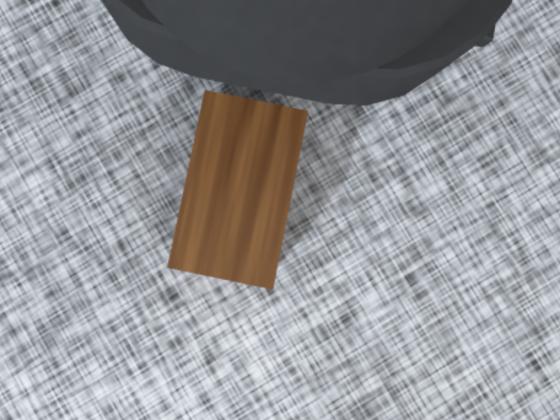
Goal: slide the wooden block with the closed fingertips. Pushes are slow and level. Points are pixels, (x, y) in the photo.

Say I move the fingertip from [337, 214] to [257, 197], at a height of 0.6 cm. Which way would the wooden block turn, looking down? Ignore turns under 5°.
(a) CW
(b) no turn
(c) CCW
b
